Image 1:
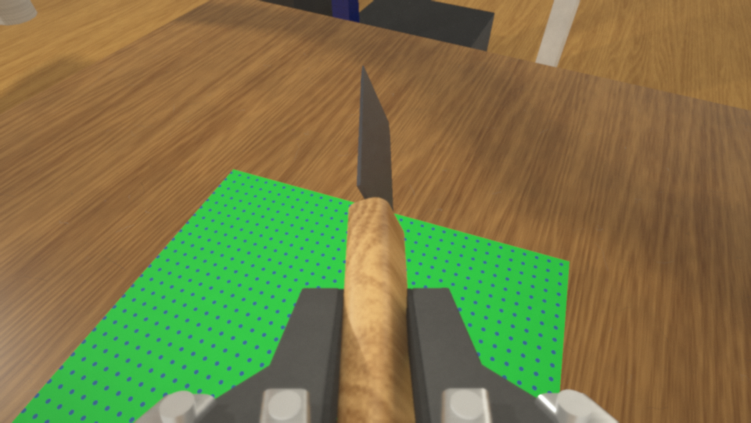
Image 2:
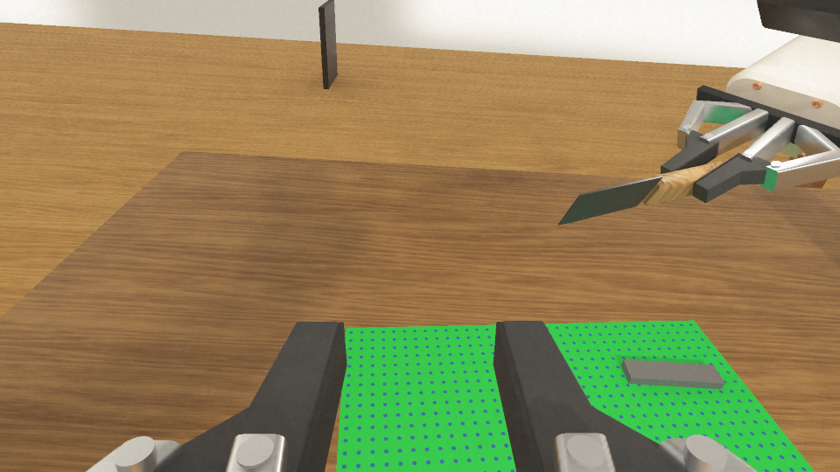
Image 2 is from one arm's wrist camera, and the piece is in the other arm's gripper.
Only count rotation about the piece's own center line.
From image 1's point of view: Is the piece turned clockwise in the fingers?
No
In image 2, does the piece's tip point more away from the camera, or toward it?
Toward
